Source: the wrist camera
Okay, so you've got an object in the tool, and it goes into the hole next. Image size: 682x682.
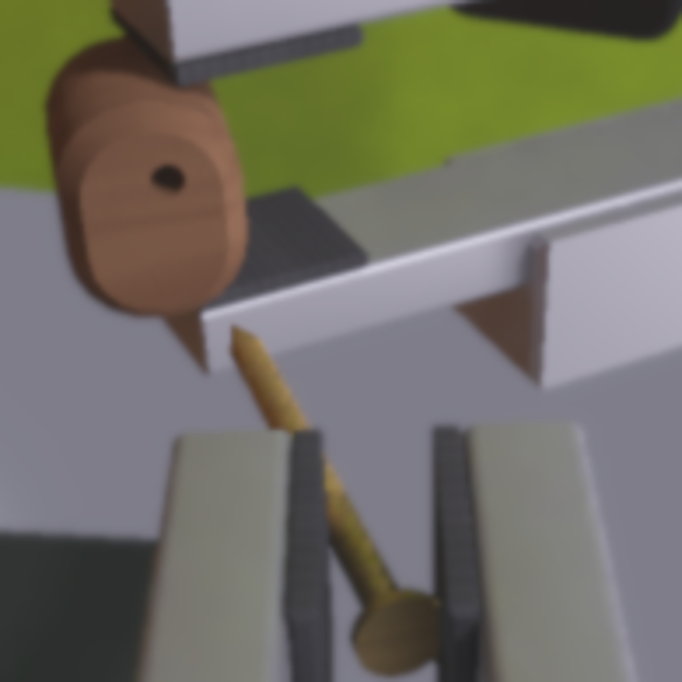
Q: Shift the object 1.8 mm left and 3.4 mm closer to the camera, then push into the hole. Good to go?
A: No. Swing the object's rear end 6° left and 3° farther from the camera, pivoting on its tip. Then make that move, and guide it straight in.
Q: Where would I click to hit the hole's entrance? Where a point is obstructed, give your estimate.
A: (167, 180)
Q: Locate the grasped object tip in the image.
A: (233, 326)
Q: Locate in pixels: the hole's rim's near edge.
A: (163, 165)
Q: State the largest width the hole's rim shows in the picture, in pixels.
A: 35
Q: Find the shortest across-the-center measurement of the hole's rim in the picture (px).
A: 32
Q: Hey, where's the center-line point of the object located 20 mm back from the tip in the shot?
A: (306, 461)
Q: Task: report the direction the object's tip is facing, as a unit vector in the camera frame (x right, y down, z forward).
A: [-0.31, -0.57, 0.76]
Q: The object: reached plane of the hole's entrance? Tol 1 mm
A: no
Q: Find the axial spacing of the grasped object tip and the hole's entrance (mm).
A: 18.7
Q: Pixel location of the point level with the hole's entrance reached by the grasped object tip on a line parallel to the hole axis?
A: (198, 211)
